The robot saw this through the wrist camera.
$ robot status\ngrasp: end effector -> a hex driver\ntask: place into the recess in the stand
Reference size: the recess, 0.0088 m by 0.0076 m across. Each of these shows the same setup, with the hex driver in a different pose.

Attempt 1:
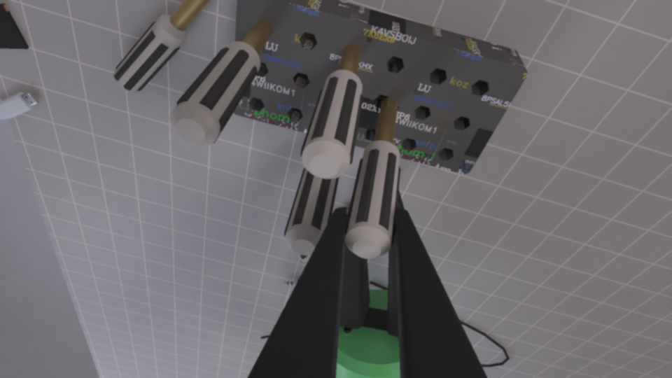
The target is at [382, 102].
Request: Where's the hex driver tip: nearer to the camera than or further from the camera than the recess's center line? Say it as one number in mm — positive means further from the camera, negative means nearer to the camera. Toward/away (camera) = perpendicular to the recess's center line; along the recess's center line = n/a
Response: -0.3
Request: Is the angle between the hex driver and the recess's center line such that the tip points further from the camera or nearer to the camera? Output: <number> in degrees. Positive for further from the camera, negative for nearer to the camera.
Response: 1
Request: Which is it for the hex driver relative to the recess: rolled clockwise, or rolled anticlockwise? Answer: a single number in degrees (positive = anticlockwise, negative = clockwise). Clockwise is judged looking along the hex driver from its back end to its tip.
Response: -3
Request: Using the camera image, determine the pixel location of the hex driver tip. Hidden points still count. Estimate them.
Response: [389, 104]

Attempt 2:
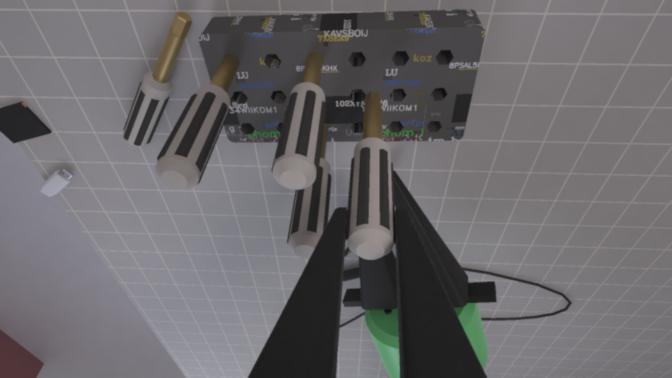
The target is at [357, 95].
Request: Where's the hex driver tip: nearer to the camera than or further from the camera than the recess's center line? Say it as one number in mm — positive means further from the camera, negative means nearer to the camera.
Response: -5.6
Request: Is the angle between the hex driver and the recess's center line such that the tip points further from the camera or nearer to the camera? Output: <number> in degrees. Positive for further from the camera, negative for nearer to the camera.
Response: 2
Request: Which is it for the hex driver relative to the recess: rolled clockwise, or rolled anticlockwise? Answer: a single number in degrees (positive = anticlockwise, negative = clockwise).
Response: -16
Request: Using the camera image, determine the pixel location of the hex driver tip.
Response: [373, 97]

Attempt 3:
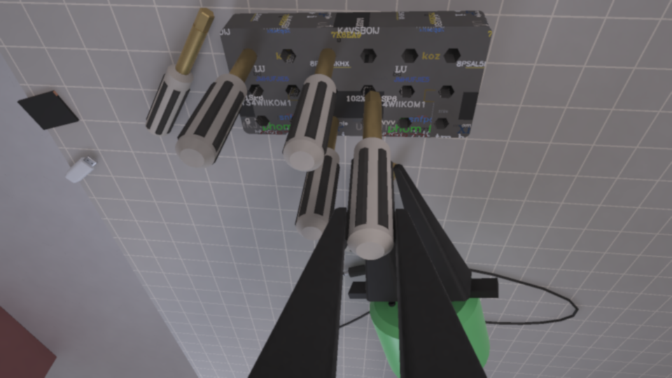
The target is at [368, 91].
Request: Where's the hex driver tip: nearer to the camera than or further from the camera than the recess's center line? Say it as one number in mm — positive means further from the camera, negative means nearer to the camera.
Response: -9.0
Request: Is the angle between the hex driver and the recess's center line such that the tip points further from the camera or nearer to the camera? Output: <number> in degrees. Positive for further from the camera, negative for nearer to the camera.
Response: 0
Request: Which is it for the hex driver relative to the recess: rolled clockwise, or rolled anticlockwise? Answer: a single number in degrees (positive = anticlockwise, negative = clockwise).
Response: -11
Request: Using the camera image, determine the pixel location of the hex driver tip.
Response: [373, 97]

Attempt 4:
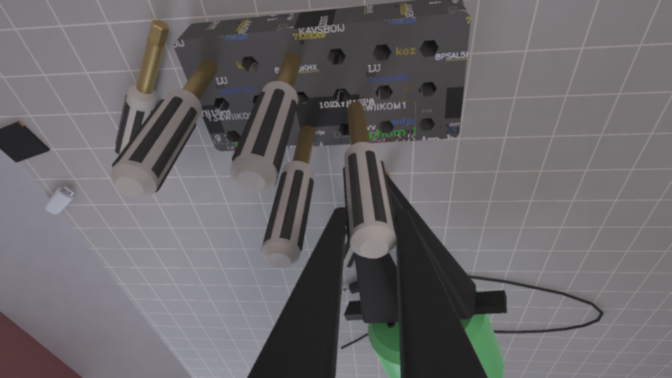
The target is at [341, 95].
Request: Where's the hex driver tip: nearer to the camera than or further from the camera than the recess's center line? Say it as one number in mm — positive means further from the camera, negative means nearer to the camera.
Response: 5.3
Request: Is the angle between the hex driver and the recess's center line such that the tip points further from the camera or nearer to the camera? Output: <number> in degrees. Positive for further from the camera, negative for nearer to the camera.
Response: 5
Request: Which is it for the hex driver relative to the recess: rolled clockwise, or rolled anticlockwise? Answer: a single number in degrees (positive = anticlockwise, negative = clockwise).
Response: -4
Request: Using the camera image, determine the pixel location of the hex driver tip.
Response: [355, 107]

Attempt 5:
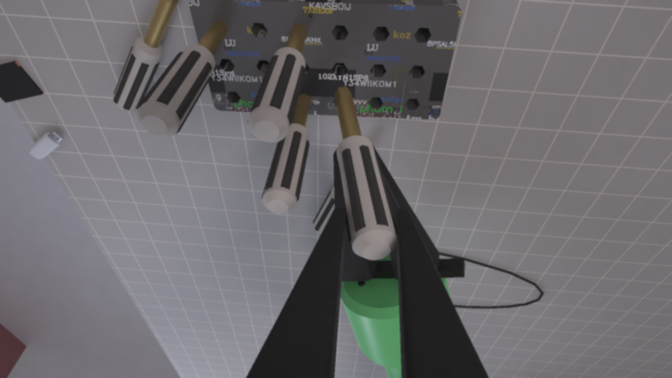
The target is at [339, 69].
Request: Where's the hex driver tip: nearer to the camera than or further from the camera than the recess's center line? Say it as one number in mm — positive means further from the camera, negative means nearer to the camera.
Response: -3.6
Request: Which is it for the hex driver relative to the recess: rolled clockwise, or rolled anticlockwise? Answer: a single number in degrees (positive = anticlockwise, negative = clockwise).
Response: 3
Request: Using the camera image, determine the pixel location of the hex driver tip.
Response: [342, 93]

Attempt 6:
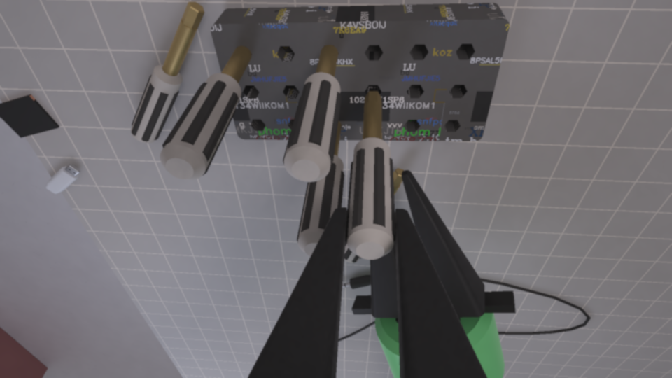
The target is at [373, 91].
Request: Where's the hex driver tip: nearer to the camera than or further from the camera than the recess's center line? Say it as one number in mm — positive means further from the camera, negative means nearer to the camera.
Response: 0.0
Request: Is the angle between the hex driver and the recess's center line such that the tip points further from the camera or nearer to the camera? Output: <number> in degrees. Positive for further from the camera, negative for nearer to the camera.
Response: 0
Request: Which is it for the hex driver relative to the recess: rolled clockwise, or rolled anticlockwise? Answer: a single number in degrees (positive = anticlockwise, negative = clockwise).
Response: 0
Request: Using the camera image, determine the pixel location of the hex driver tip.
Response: [373, 97]

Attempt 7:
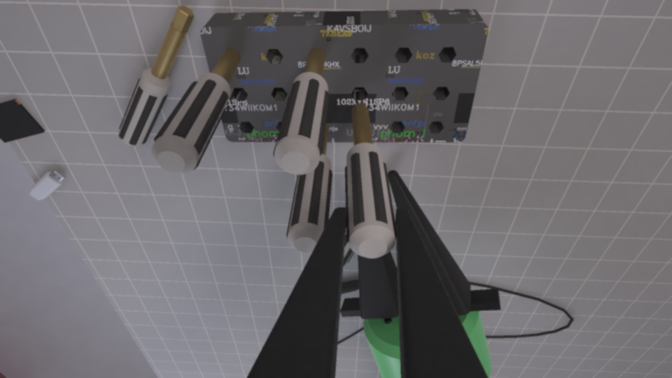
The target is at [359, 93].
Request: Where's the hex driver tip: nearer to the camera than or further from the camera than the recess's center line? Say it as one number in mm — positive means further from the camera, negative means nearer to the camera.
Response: 3.2
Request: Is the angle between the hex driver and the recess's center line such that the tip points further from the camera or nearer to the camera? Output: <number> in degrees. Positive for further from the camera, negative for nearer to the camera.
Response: 3
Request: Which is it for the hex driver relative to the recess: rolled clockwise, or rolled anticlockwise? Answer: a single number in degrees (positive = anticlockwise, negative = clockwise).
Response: -2
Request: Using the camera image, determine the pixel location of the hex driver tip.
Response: [359, 109]

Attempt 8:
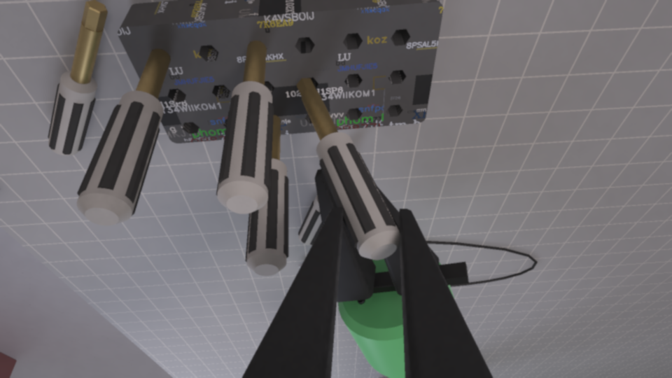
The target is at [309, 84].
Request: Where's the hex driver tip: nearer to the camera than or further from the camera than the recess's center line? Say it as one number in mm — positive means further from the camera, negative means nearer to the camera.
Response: -1.3
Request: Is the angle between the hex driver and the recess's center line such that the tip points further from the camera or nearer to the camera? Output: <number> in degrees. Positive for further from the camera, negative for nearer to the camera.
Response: 0
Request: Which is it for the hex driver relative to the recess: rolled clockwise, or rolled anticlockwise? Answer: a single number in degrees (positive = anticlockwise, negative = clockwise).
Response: -14
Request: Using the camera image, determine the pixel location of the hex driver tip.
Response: [304, 84]
